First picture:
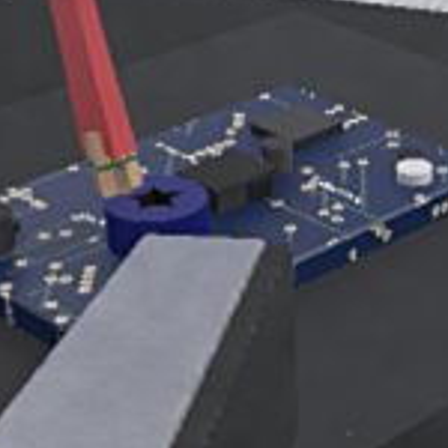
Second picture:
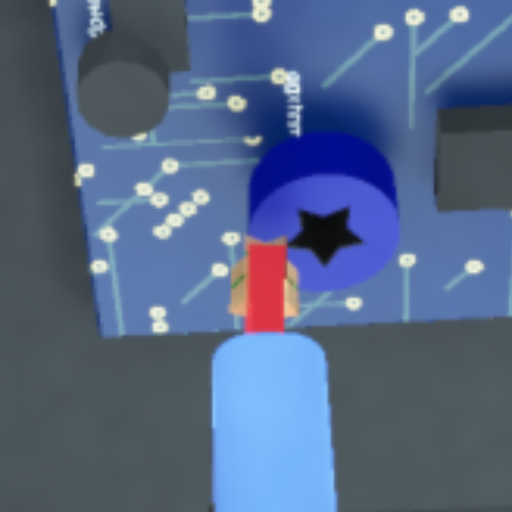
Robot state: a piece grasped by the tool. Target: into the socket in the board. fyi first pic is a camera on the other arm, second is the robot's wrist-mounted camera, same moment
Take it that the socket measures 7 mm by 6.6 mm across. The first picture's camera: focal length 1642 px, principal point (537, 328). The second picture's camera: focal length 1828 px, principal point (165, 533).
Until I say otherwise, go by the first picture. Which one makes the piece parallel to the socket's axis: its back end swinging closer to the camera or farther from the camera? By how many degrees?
Closer, 10°
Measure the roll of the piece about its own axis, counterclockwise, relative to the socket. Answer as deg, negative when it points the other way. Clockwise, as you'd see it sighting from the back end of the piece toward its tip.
-5
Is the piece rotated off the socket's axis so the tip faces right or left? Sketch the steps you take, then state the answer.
Tip at (119, 190)
20 mm back along its center line: (80, 34)
If it were straight, that would be at (105, 40)
The difference has a component of 24.8 px left
At about 8.56 px/mm, that's 24.8 / 8.56 = 2.9 mm
Its back end leans asin(2.9 / 20) = 8° that way, so its tip points right
Answer: Right
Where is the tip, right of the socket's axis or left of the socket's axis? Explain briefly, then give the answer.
Tip at (119, 190), socket at (155, 197)
Gap along the axis ≈ 3.0 mm
Pushed straight in, it lands at (121, 211)
Its miss has a component of 34.6 px left
Scale that way ≈ 8.02 px/mm
Offset = 34.6 / 8.02 = 4.3 mm
Answer: Left
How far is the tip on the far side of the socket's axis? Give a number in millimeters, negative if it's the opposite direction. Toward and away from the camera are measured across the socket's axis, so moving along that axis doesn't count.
-3.1
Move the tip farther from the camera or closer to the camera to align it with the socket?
Farther
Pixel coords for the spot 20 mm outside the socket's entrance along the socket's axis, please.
(142, 52)
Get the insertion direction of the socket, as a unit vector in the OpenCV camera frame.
[-0.04, 0.86, 0.52]
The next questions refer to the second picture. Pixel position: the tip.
(264, 259)
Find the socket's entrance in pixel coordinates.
(324, 234)
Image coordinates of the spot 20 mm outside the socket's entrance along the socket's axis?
(335, 394)
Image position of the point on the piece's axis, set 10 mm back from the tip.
(265, 315)
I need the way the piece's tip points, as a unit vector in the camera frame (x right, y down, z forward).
[0.04, -0.59, 0.81]
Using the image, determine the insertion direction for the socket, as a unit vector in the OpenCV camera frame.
[0.01, -0.76, 0.66]
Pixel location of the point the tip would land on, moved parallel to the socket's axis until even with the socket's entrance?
(263, 237)
